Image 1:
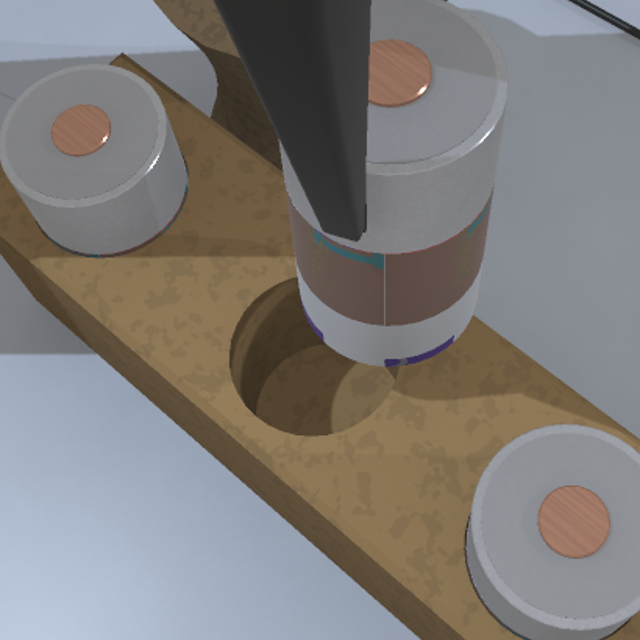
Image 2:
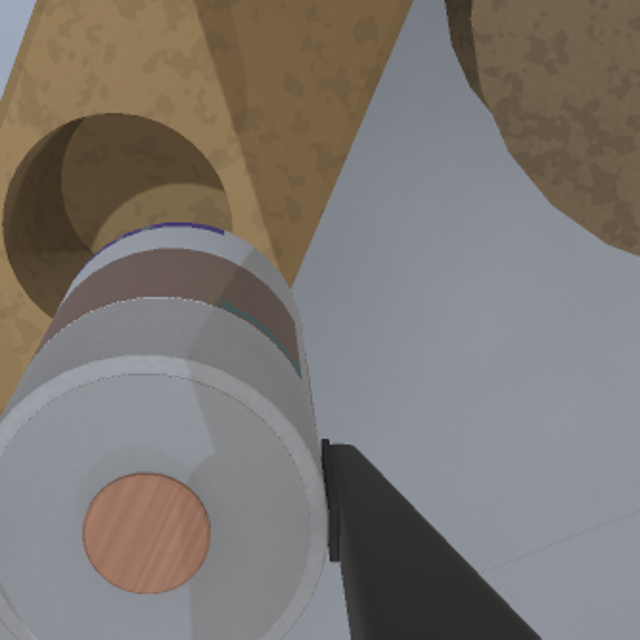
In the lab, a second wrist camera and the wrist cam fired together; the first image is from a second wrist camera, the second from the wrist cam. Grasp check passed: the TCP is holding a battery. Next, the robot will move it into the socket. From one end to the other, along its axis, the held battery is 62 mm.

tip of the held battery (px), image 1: [388, 286]

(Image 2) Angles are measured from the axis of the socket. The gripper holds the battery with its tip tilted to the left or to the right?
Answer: The tip is tilted to the left.
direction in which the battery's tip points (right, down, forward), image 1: [0.00, 0.53, 0.85]
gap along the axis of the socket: 15.9 mm

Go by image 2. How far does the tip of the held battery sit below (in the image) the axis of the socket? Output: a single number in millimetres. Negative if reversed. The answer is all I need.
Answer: 12.0
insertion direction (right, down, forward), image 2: [0.08, -0.21, 0.97]
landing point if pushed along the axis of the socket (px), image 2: [194, 311]
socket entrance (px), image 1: [314, 352]
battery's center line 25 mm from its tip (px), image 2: [169, 401]

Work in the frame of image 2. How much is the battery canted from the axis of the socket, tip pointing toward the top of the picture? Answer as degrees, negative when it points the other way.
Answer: 0

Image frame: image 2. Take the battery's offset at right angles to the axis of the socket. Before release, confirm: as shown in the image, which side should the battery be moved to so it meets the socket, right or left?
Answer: Left

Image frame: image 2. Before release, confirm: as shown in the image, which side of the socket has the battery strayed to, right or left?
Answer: Right
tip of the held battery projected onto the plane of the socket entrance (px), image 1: [390, 318]
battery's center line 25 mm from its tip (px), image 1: [389, 214]
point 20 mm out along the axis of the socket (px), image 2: [89, 259]
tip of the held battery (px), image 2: [180, 341]
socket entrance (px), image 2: [116, 229]
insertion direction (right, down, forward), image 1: [0.03, 0.46, 0.89]
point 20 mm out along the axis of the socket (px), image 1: [305, 312]

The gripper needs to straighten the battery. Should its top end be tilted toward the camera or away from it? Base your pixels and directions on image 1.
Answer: toward
